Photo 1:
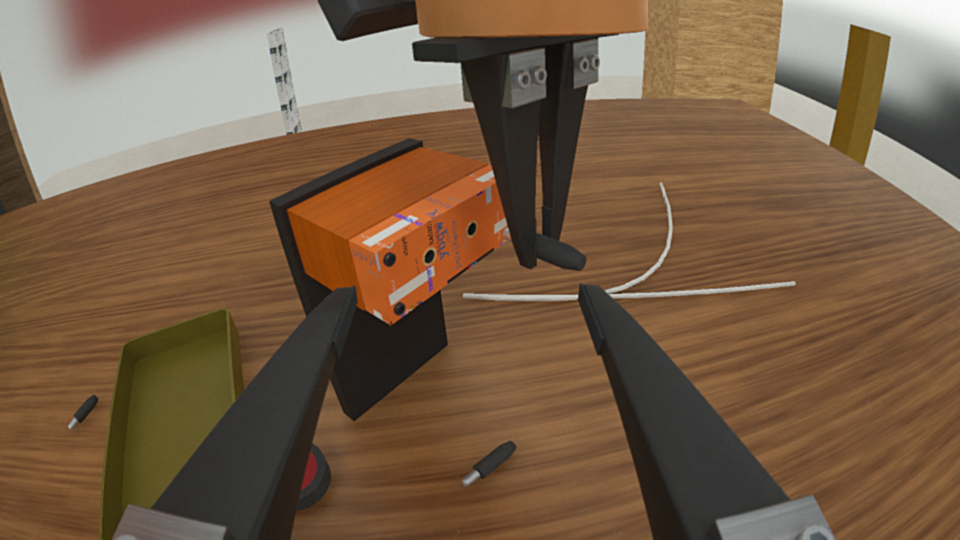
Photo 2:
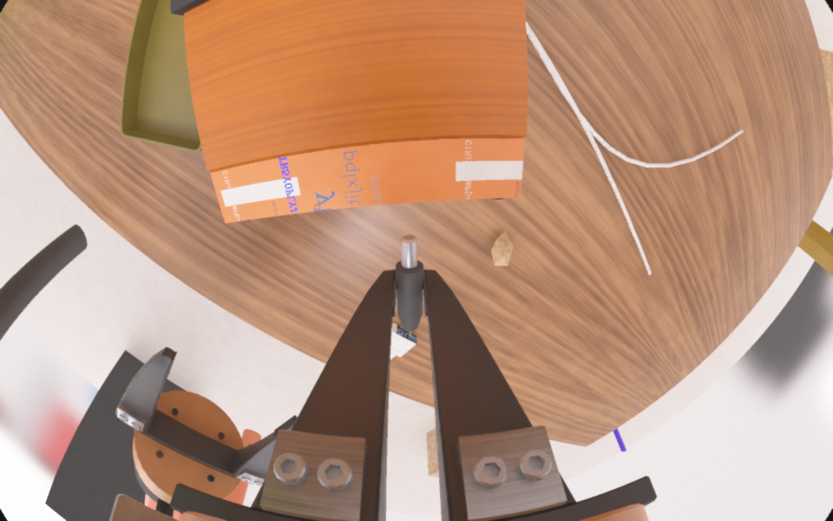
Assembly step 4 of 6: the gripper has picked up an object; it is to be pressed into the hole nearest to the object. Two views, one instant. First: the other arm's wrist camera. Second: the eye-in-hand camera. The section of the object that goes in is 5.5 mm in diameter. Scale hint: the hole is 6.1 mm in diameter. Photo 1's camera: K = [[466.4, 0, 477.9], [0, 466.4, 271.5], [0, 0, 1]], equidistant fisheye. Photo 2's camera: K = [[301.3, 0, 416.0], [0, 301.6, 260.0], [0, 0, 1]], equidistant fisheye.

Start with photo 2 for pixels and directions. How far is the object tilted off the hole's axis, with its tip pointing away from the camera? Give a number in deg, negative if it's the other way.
1
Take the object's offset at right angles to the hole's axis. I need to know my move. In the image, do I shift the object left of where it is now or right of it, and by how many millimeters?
Left of it, 2 mm
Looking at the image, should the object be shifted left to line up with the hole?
Yes
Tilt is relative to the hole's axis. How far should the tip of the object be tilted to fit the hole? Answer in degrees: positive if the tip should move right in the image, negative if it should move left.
-4°
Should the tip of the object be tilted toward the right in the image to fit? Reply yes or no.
no
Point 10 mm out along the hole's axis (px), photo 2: (400, 214)
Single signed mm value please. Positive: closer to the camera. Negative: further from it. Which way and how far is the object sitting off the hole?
3
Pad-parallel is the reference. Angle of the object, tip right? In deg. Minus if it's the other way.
0
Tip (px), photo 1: (505, 233)
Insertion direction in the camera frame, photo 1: [-0.77, -0.33, 0.55]
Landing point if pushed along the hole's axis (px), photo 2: (405, 187)
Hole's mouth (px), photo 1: (471, 229)
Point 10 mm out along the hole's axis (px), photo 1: (489, 235)
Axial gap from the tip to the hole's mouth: 17 mm
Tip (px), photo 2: (409, 237)
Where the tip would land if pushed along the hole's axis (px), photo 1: (474, 222)
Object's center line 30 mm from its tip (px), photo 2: (409, 308)
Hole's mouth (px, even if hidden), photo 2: (398, 185)
